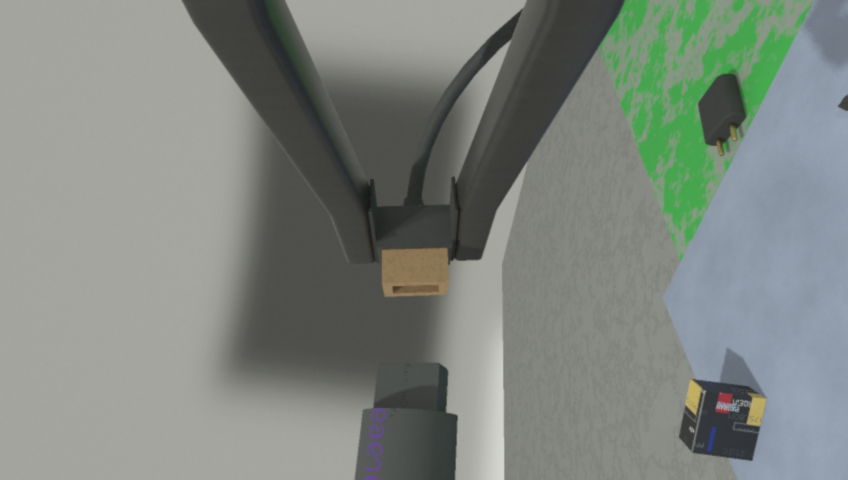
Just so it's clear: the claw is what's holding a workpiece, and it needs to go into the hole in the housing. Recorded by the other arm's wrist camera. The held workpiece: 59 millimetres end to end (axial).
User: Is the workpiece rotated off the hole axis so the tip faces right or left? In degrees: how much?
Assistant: Right, 6 degrees
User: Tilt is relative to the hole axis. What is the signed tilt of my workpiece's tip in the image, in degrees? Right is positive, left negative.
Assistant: 6°
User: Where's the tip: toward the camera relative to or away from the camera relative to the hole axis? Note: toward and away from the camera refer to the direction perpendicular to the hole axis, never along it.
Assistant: Toward
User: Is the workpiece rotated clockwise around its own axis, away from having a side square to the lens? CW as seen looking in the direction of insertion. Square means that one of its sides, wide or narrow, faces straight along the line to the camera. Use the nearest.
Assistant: No
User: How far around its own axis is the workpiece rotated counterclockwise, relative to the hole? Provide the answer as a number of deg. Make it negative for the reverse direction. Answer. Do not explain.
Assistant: 21
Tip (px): x=413, y=365
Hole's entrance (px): x=415, y=289
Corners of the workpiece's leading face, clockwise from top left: x=379, y=362, x=438, y=362, x=446, y=368, x=390, y=368
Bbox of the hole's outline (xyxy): [391, 284, 439, 293]
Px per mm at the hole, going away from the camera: 1.2
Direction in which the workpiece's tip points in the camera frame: [0.07, -0.90, 0.43]
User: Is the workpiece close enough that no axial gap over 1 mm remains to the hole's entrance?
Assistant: No
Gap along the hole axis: 28.8 mm
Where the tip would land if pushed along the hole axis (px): x=410, y=238
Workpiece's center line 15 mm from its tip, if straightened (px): x=415, y=444
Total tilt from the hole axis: 6 degrees
